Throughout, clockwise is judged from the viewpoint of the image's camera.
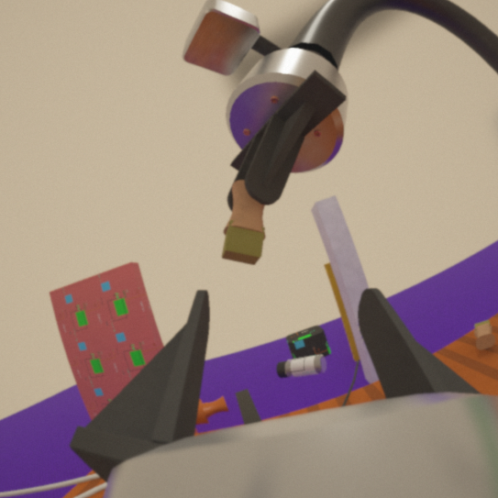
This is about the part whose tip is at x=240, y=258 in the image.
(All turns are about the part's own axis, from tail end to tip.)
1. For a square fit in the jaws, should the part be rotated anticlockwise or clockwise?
Clockwise
